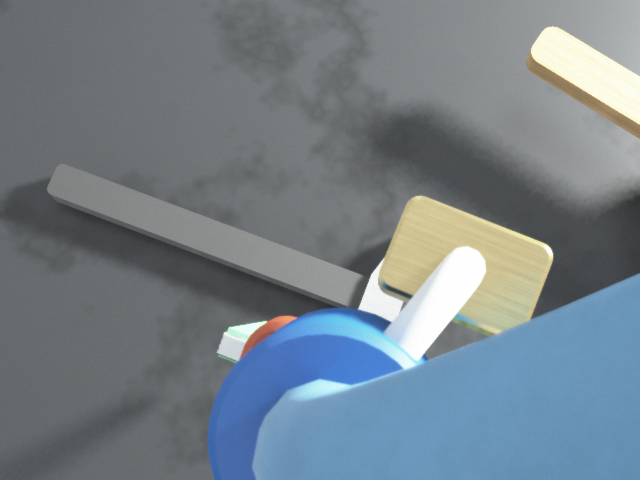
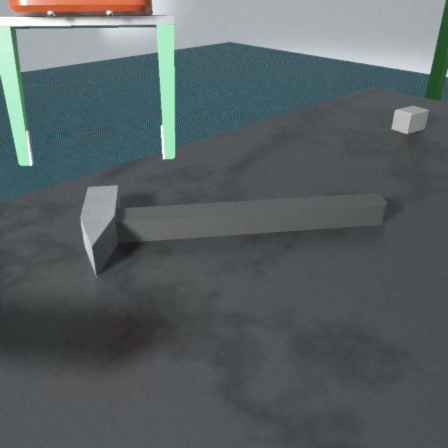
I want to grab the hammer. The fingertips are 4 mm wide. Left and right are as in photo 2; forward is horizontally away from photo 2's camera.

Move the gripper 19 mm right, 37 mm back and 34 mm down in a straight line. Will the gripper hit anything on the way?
Yes.
